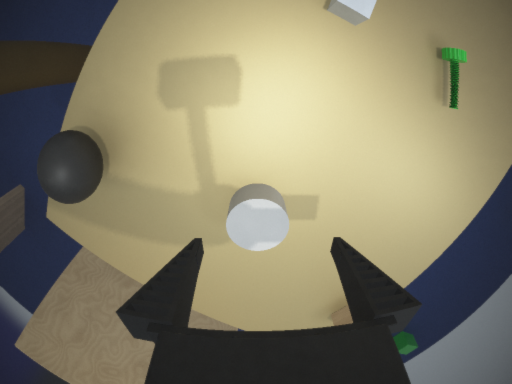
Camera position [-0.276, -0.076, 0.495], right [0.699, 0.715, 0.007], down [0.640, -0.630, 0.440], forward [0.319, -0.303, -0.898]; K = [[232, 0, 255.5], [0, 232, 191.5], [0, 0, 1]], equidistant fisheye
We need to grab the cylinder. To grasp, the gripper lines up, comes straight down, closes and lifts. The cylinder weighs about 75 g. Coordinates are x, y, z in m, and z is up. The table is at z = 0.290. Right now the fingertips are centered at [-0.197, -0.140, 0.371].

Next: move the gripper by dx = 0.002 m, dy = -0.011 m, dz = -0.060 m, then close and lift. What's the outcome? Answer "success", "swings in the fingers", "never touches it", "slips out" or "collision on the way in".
success

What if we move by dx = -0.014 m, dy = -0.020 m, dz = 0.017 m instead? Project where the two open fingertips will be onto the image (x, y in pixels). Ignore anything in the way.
[165, 264] and [302, 266]

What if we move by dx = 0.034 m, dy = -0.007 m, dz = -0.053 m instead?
[236, 234] and [329, 233]

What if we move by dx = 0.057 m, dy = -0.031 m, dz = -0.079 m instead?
[238, 244] and [318, 243]

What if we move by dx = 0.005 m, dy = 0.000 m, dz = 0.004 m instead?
[207, 253] and [336, 251]
